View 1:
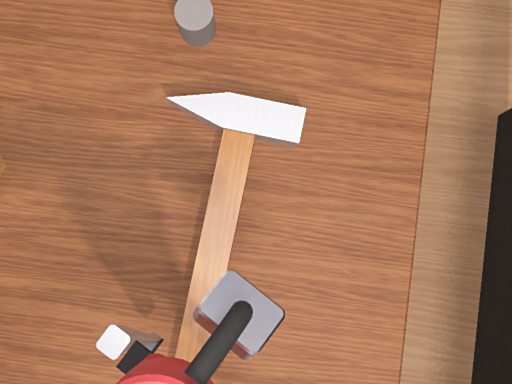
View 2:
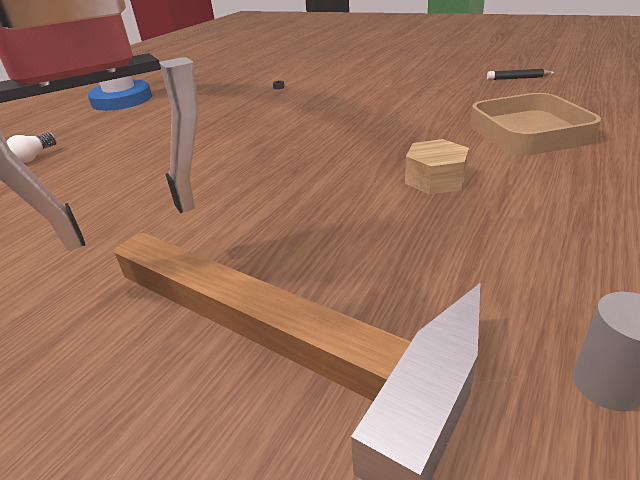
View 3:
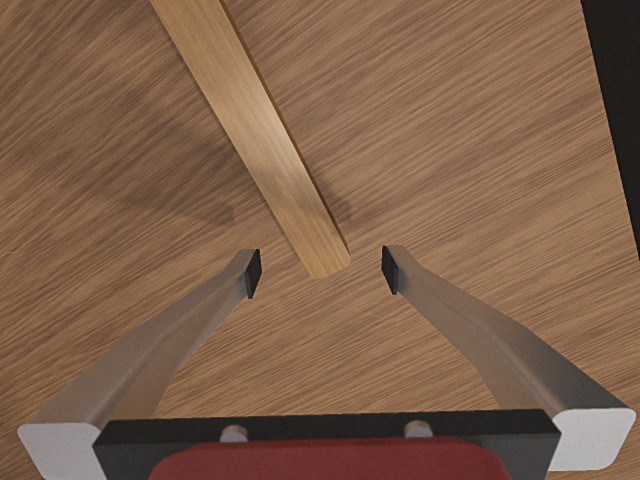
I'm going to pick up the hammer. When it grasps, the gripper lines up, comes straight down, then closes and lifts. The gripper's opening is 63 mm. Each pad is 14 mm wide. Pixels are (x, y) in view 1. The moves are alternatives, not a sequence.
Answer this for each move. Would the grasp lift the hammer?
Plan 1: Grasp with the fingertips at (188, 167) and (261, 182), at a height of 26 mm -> No
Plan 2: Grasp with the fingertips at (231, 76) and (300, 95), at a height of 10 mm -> No
